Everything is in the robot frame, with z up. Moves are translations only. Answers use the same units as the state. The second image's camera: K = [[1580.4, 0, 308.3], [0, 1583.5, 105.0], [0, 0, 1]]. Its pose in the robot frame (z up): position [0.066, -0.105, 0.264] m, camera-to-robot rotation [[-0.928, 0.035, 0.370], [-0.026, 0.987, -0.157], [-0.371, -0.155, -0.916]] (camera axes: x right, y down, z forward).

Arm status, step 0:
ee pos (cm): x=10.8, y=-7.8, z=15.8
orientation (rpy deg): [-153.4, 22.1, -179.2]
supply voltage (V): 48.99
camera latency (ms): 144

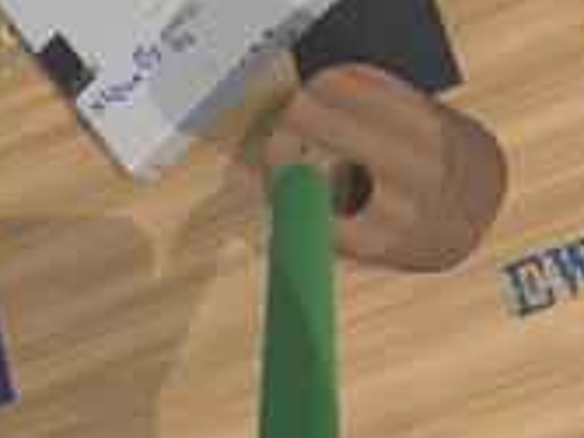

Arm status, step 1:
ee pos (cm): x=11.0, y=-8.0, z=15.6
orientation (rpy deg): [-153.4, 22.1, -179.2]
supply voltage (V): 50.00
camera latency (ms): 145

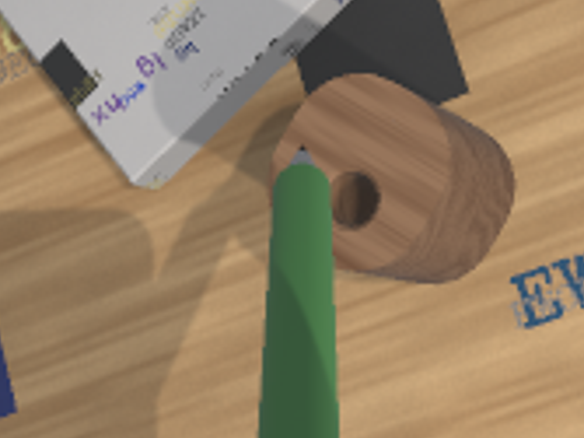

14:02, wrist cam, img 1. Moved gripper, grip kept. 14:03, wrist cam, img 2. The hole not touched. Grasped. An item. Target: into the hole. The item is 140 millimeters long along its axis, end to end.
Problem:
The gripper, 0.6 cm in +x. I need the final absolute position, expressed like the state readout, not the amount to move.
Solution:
x=11.6, y=-8.0, z=15.6

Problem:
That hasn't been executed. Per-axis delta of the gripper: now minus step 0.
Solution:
x=0.2, y=-0.2, z=-0.2
